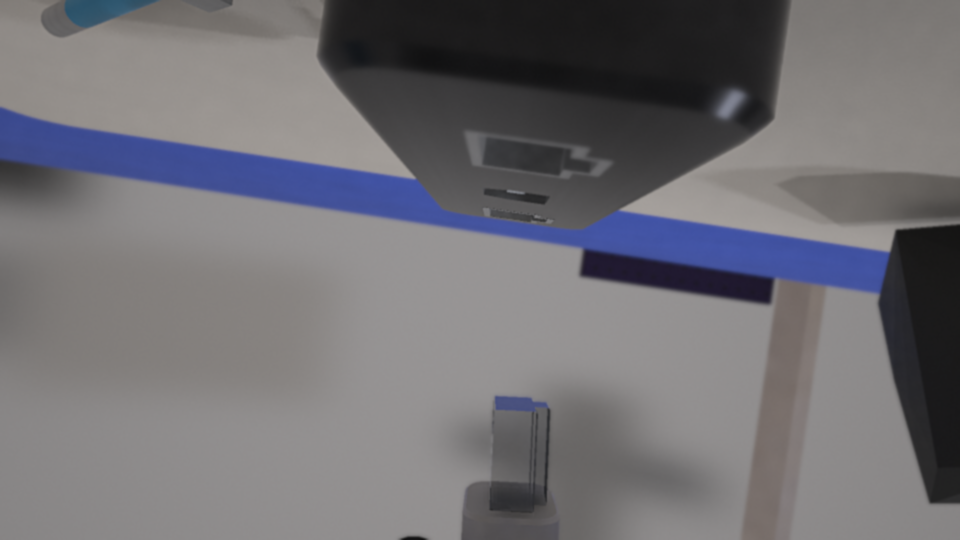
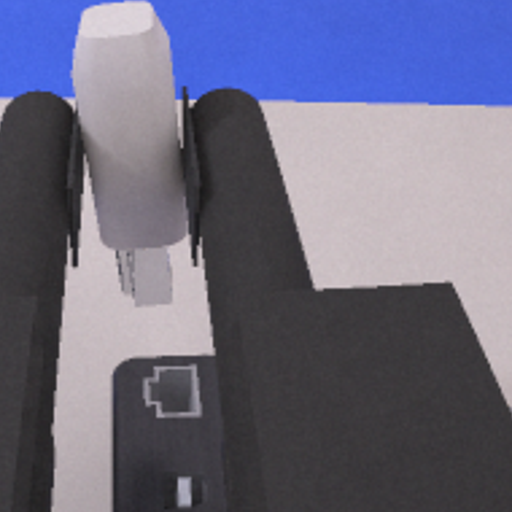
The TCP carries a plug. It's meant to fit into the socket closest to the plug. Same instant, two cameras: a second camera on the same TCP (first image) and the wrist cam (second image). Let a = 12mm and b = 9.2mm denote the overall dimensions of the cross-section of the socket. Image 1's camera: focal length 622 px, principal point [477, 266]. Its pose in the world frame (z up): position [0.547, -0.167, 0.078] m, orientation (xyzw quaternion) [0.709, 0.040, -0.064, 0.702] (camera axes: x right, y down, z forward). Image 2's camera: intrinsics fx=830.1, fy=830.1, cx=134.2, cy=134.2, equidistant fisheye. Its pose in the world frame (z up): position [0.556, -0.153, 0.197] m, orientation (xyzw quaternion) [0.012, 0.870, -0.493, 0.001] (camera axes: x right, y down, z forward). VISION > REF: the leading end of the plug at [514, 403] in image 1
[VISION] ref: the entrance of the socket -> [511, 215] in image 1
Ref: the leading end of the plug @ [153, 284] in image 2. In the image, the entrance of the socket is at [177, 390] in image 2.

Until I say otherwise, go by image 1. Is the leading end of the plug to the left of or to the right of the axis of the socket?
right
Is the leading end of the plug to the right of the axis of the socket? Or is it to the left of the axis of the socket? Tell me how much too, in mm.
right, 4.9 mm
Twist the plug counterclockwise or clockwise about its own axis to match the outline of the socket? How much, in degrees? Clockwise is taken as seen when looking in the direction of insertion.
counterclockwise, 1°
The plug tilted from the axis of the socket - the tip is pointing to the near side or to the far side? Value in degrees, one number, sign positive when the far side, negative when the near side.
0
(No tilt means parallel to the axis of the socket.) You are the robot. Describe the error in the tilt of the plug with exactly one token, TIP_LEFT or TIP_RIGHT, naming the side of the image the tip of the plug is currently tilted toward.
TIP_LEFT
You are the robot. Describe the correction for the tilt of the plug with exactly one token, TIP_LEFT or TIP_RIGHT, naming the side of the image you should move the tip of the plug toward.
TIP_RIGHT
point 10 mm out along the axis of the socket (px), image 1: [501, 277]
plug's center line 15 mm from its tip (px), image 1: [510, 498]
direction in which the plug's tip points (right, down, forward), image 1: [0.04, -1.00, 0.02]
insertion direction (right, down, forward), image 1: [0.15, -0.99, 0.01]
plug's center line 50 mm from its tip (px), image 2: [118, 30]
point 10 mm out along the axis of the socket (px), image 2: [178, 357]
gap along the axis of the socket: 29.3 mm
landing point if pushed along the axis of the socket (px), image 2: [153, 391]
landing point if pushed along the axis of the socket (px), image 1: [541, 220]
